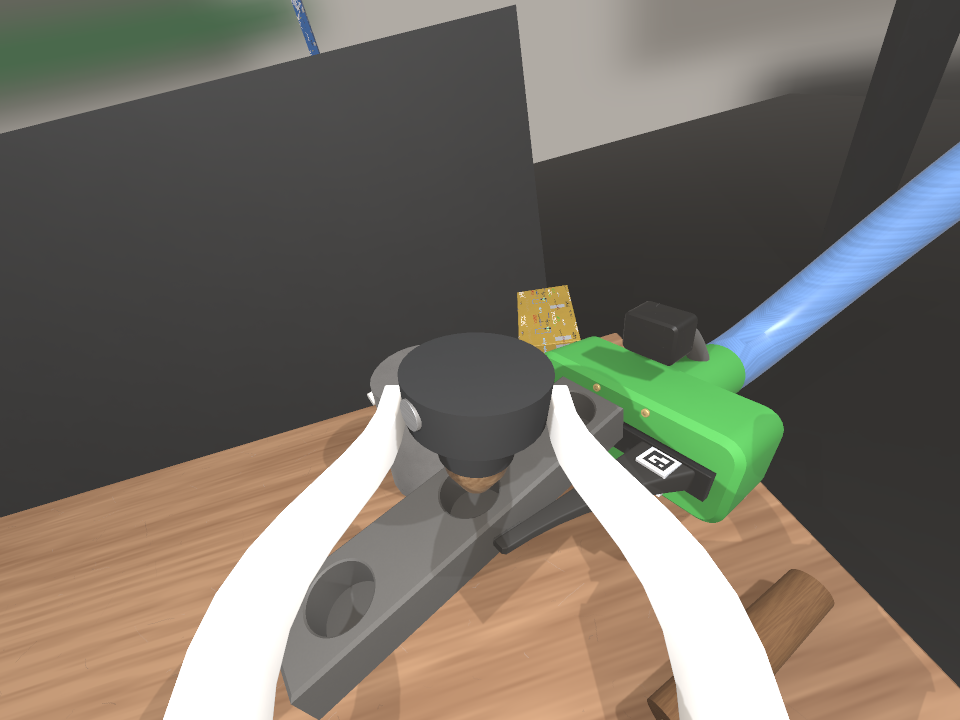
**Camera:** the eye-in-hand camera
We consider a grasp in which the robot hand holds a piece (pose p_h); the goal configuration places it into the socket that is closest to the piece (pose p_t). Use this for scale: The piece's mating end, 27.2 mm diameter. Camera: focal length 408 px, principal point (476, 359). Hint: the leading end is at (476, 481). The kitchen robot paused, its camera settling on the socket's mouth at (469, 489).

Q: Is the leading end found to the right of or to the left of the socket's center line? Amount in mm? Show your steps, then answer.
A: Leading end at (476, 481), socket at (469, 489)
Gap along the axis ≈ 4.4 mm
Pushed straight in, it lands at (478, 487)
Its miss has a component of 9.3 px to the right
Scale that way ≈ 2.22 px/mm
Offset = 9.3 / 2.22 = 4.2 mm
Answer: Right, 4.2 mm
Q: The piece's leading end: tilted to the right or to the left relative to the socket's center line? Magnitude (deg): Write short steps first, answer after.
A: Leading end at (476, 481)
50 mm back along its center line: (476, 389)
If it were straight, that would be at (448, 402)
The difference has a component of 30.7 px to the right
At about 2.64 px/mm, that's 30.7 / 2.64 = 11.6 mm
Its rear end leans asin(11.6 / 50) = 13° that way, so its leading end points to the left
Answer: Left, 13°
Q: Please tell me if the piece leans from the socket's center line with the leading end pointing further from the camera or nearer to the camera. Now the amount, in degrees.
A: Nearer, 3°
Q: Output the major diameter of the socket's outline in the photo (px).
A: 61 px
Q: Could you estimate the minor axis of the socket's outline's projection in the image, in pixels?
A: 50 px
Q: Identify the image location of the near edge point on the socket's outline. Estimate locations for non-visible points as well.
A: (477, 514)
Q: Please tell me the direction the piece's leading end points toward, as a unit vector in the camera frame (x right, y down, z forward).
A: [0.00, 0.86, 0.51]
